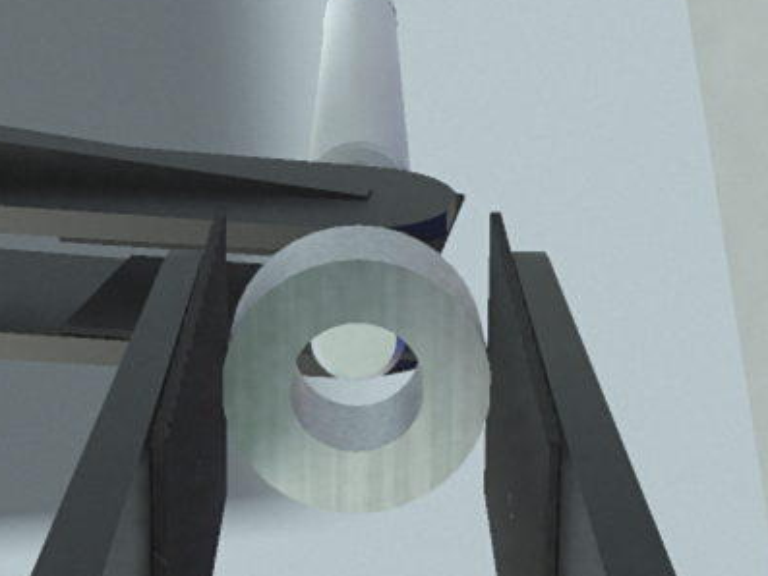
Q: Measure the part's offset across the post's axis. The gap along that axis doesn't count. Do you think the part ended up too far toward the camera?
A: Yes
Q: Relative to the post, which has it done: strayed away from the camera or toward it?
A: toward
